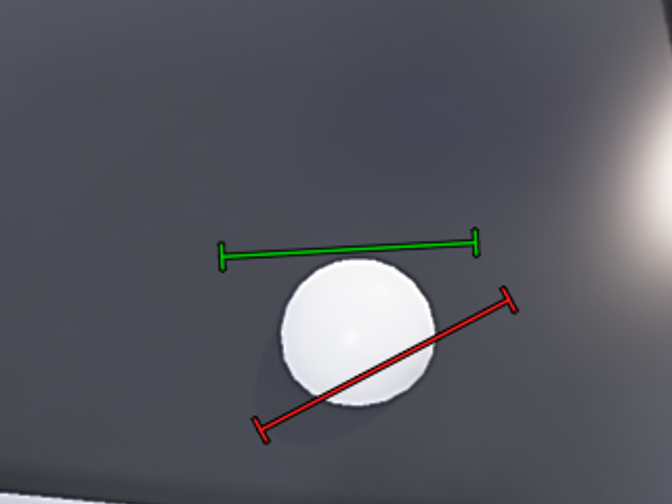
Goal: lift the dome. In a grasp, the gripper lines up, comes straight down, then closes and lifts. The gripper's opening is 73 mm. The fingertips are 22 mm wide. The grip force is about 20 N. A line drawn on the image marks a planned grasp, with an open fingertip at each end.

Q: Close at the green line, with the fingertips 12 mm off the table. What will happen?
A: It slips out of the fingers as they lift.
